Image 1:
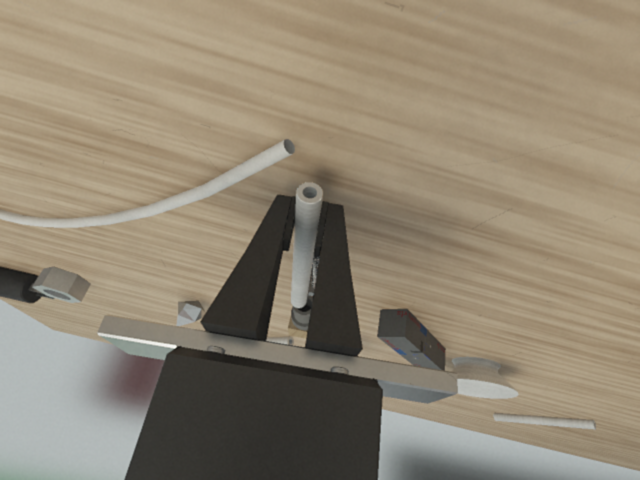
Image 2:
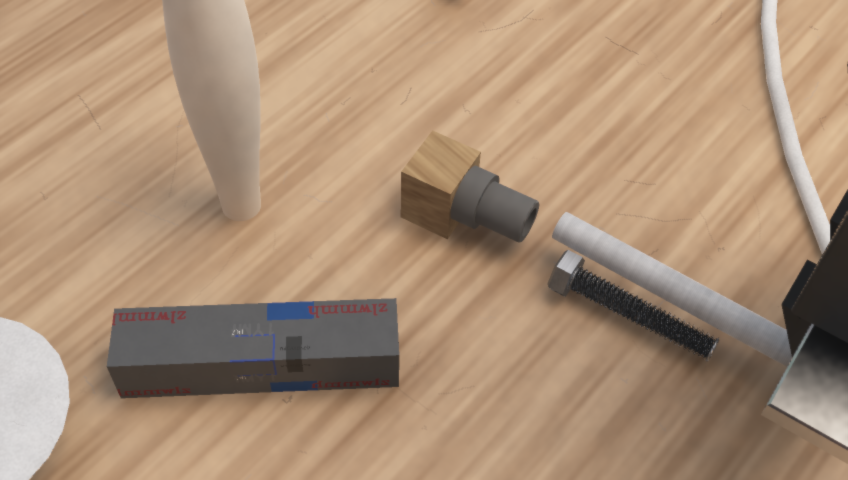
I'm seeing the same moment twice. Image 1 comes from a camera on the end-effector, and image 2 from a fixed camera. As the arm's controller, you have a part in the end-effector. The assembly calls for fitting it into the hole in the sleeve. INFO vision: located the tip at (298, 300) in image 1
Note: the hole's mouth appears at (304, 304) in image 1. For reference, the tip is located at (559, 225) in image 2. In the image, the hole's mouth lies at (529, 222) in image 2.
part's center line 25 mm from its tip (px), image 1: (300, 283)
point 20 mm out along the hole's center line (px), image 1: (303, 291)
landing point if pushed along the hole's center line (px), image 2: (534, 213)
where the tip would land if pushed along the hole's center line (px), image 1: (299, 305)
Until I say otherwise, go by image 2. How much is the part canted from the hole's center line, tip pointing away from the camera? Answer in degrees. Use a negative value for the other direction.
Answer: 2.5
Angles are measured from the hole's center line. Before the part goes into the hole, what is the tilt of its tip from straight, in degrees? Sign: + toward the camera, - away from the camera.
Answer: -2.5°
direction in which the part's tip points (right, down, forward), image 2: [-0.82, -0.47, 0.31]
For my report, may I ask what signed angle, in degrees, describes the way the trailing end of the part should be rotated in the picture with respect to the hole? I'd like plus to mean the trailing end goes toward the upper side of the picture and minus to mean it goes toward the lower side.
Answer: +4.0°
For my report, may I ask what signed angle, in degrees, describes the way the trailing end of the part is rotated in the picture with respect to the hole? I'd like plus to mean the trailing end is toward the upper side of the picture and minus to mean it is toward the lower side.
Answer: -4.0°
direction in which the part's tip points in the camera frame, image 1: [-0.08, 0.48, 0.87]
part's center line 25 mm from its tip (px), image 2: (634, 265)
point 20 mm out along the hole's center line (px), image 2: (590, 250)
